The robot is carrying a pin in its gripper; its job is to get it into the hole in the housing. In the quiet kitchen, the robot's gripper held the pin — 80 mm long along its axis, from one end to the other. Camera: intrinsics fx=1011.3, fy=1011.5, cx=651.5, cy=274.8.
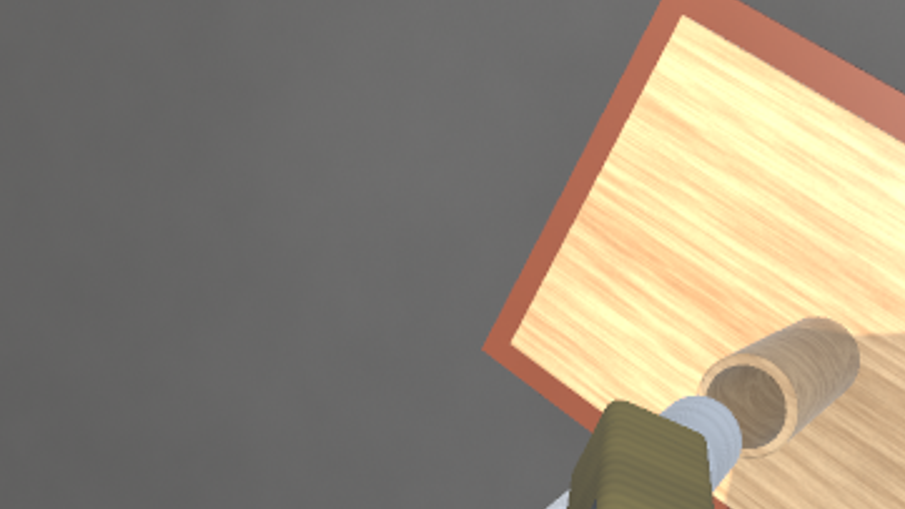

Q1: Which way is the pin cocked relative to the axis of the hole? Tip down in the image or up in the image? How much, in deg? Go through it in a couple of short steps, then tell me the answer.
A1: Tip at (702, 435)
10 mm back along its center line: (678, 459)
If it were straight, that would be at (671, 455)
The difference has a component of 3.8 px down in the image
At about 8.55 px/mm, that's 3.8 / 8.55 = 0.4 mm
Its rear end leans asin(0.4 / 10) = 2° that way, so its tip points up in the image
So: Up, 2°
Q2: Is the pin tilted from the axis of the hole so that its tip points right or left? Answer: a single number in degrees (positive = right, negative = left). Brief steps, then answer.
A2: Tip at (702, 435)
10 mm back along its center line: (678, 459)
If it were straight, that would be at (671, 455)
The difference has a component of 6.2 px right
At about 8.17 px/mm, that's 6.2 / 8.17 = 0.8 mm
Its rear end leans asin(0.8 / 10) = 5° that way, so its tip points left
So: -5
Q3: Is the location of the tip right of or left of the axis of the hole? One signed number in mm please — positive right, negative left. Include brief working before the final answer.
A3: Tip at (702, 435), hole at (745, 407)
Gap along the axis ≈ 15.8 mm
Pushed straight in, it lands at (742, 408)
Its miss has a component of 2.7 px left
Scale that way ≈ 6.96 px/mm
Offset = 2.7 / 6.96 = 0.4 mm
So: -0.4
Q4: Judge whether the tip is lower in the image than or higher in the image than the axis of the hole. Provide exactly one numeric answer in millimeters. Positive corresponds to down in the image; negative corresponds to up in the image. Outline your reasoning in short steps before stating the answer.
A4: Tip at (702, 435), hole at (745, 407)
Gap along the axis ≈ 15.8 mm
Pushed straight in, it lands at (742, 408)
Its miss has a component of 1.7 px down in the image
Scale that way ≈ 7.14 px/mm
Offset = 1.7 / 7.14 = 0.2 mm
So: 0.2
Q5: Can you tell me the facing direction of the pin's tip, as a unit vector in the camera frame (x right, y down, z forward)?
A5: [0.32, -0.14, 0.94]
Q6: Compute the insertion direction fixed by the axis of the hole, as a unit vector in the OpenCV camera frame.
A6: [0.40, -0.09, 0.91]
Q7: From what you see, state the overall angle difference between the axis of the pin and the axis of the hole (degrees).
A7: 5°
